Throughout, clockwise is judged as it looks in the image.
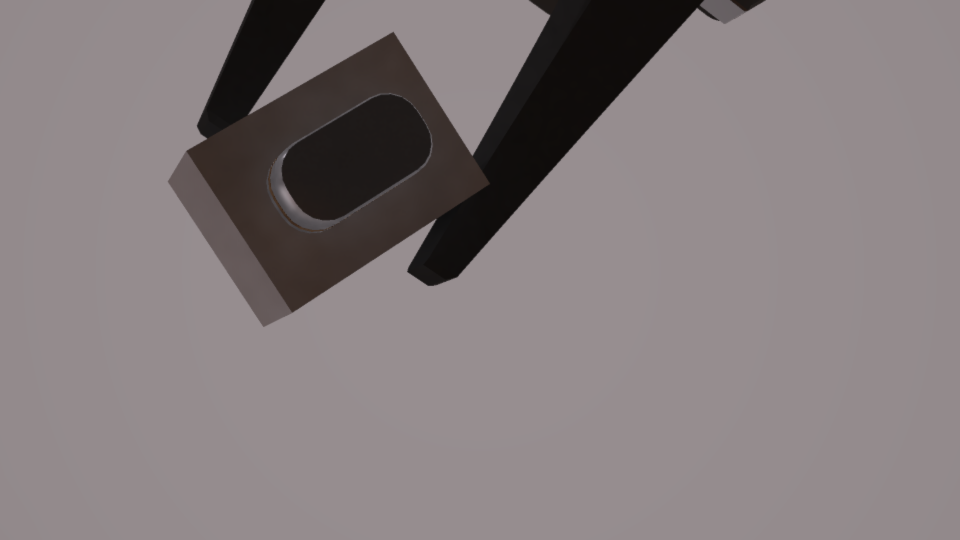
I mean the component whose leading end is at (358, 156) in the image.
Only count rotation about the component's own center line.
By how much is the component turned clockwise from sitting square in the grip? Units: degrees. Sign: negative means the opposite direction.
24
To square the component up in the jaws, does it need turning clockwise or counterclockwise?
counterclockwise
